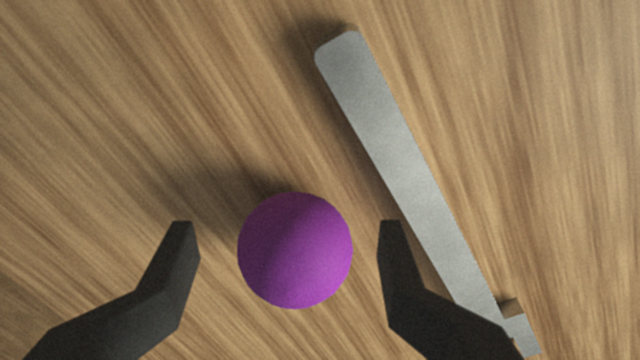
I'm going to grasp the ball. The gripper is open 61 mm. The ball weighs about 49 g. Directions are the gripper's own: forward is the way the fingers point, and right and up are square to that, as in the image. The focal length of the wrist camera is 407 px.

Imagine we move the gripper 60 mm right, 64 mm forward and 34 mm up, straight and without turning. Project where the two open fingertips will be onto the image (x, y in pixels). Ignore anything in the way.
[363, 76] and [508, 75]

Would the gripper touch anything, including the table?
Yes.
